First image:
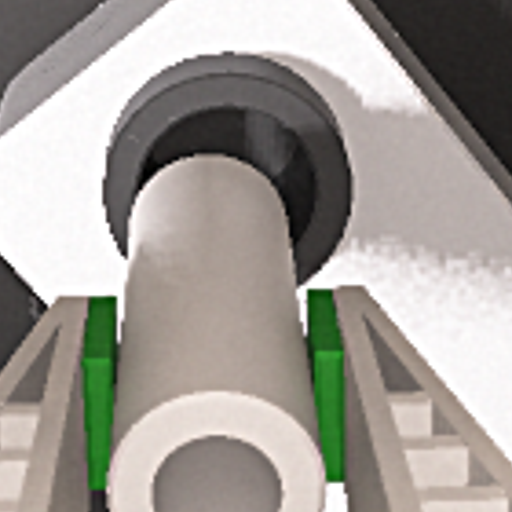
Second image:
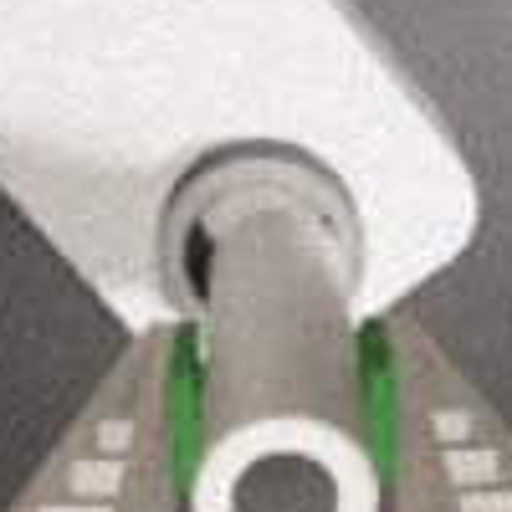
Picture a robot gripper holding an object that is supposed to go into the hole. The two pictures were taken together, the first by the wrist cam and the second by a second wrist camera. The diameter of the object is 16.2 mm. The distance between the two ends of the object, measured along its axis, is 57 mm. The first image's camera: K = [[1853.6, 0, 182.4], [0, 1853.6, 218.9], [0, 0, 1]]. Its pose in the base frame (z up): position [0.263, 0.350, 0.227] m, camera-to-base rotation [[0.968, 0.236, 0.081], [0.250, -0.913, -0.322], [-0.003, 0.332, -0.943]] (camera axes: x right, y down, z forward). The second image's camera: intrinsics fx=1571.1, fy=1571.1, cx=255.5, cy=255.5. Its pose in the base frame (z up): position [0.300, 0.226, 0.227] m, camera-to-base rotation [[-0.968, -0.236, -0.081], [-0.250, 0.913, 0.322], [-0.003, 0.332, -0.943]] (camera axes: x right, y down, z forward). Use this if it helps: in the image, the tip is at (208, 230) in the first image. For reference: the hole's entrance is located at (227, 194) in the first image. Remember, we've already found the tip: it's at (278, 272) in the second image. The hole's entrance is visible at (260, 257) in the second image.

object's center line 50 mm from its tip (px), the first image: (215, 449)
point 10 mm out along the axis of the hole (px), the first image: (229, 226)
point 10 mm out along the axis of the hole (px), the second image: (260, 285)
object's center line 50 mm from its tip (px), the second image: (284, 460)
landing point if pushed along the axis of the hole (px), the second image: (277, 250)
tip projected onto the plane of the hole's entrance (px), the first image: (207, 203)
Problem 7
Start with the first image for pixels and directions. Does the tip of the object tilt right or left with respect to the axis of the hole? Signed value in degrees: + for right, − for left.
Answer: 0
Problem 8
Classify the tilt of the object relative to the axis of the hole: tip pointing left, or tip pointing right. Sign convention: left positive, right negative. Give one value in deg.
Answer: 0
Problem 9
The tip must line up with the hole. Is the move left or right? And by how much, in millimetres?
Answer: right, 2.1 mm
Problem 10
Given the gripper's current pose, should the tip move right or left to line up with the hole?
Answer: right
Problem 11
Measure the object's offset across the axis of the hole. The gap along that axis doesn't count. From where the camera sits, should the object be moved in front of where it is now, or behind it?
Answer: in front
